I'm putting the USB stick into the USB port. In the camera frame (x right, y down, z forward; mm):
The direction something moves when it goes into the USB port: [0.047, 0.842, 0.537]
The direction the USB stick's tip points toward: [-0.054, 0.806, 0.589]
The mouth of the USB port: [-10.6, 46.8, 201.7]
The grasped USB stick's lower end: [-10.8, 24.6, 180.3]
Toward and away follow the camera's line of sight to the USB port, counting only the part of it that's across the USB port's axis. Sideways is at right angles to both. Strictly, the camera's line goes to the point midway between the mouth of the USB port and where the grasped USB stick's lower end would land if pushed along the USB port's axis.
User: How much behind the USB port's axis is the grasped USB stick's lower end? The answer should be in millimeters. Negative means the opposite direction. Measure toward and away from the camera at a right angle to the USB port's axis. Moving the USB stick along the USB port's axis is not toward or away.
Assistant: -6.2
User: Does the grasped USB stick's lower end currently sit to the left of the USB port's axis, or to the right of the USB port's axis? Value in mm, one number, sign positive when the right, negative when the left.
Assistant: +0.5
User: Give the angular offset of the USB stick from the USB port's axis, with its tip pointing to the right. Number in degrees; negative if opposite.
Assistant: -5
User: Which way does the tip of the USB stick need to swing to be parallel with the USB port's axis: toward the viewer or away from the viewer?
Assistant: toward
